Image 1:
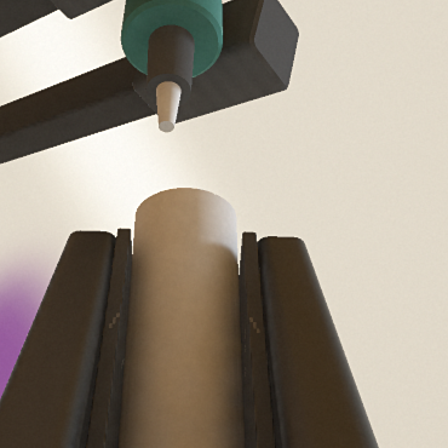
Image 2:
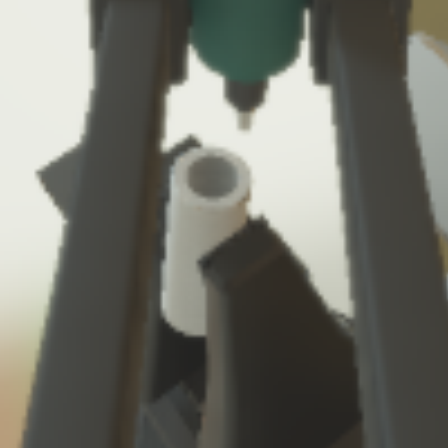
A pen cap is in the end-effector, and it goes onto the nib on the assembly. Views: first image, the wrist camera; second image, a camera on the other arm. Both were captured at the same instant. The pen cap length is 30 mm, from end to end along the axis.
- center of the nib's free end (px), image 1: (166, 126)
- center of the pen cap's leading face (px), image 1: (185, 217)
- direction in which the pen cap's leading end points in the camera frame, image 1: [0.03, -0.75, 0.66]
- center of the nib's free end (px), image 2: (244, 127)
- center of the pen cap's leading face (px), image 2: (212, 176)
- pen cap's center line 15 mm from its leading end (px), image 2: (204, 243)
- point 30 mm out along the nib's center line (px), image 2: (240, 258)
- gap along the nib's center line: 1.09 cm
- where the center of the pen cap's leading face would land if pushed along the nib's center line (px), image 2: (212, 125)
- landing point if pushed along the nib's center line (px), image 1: (187, 147)

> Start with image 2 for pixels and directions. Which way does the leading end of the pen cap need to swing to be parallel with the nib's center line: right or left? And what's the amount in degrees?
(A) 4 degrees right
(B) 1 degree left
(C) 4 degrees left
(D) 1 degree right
C

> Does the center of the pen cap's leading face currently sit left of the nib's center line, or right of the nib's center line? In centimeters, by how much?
0.42 cm left

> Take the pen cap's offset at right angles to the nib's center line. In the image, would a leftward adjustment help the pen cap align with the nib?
No

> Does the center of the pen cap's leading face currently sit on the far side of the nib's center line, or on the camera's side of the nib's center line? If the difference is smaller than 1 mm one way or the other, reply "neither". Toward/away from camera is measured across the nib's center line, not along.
neither

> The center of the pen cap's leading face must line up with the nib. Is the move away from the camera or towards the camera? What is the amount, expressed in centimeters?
0.01 cm towards

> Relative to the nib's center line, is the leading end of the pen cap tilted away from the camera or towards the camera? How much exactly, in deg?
2 degrees away

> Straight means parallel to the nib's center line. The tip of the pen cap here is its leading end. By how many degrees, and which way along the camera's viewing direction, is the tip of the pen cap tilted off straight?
2° away from the camera
